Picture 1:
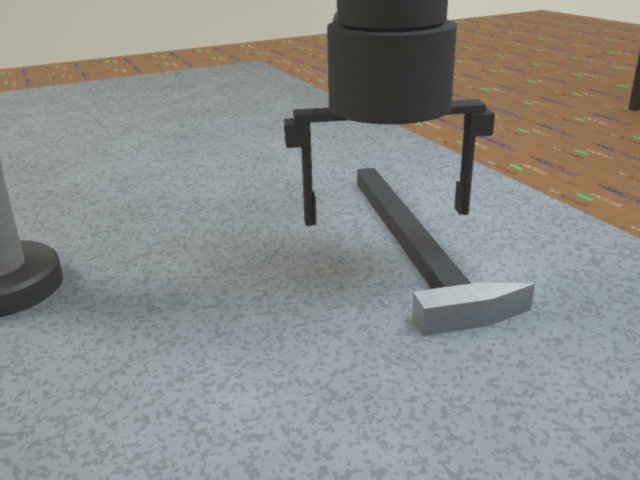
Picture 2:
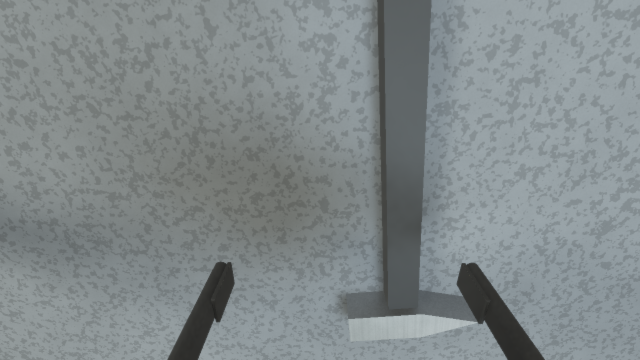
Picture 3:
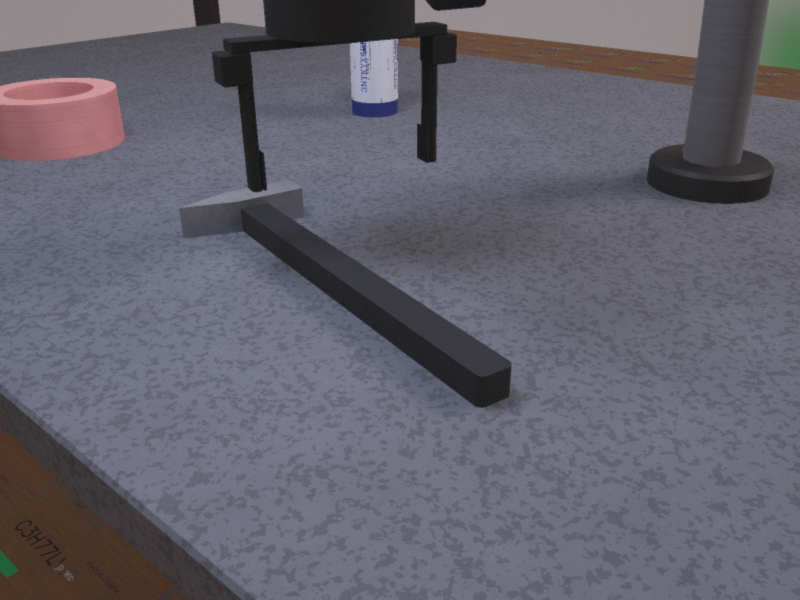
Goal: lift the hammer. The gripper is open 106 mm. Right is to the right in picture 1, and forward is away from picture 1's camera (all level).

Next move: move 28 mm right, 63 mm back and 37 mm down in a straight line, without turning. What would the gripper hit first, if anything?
The hammer
